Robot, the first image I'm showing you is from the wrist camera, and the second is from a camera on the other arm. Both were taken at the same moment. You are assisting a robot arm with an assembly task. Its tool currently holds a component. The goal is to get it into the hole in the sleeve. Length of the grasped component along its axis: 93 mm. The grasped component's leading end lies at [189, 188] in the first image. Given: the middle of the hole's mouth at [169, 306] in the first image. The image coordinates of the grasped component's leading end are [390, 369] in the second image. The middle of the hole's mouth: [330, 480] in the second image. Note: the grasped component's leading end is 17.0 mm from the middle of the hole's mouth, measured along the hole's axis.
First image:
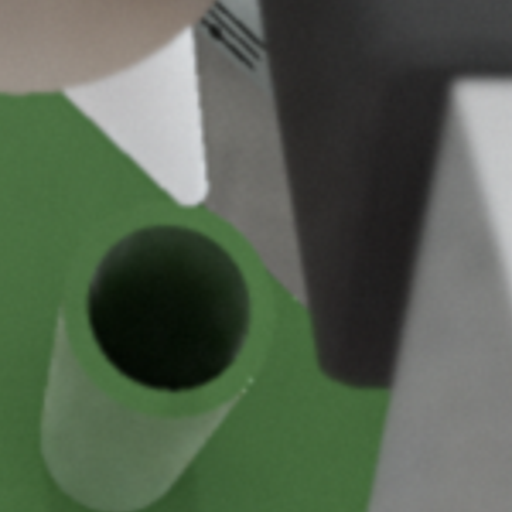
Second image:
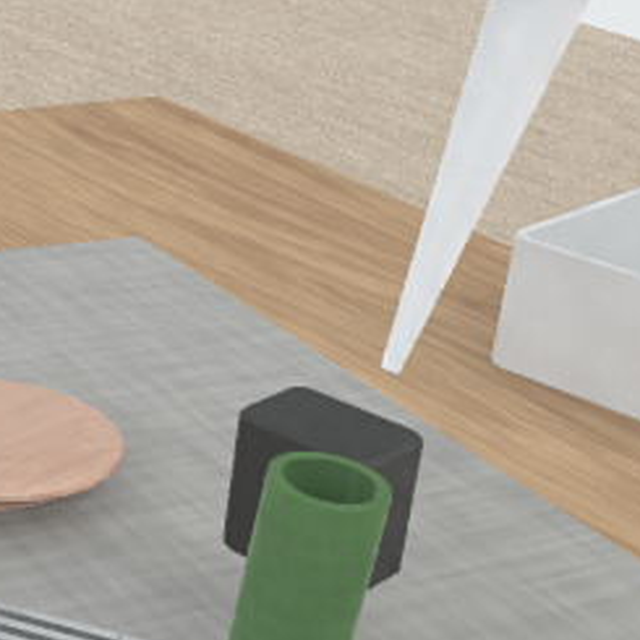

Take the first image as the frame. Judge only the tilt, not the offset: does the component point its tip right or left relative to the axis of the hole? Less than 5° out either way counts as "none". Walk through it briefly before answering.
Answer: Tip at [189, 188]
30 mm back along its center line: [118, 42]
If it were straight, that would be at [245, 37]
The difference has a component of 125.9 px left
At about 19.32 px/mm, that's 125.9 / 19.32 = 6.5 mm
Its rear end leans asin(6.5 / 30) = 13° that way, so its tip points right
Answer: Right

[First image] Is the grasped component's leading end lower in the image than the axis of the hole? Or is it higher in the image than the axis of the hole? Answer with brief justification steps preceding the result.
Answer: Tip at [189, 188], hole at [169, 306]
Gap along the axis ≈ 17.0 mm
Pushed straight in, it lands at [166, 247]
Its miss has a component of 59.3 px toward the top of the picture
Scale that way ≈ 13.7 px/mm
Offset = 59.3 / 13.7 = 4.3 mm
Answer: Higher
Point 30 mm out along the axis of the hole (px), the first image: [213, 203]
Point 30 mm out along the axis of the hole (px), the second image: [388, 252]
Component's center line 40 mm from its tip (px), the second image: [523, 35]
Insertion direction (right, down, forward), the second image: [-0.18, 0.87, 0.45]
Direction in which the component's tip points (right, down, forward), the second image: [-0.33, 0.90, 0.30]
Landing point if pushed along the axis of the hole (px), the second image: [356, 496]
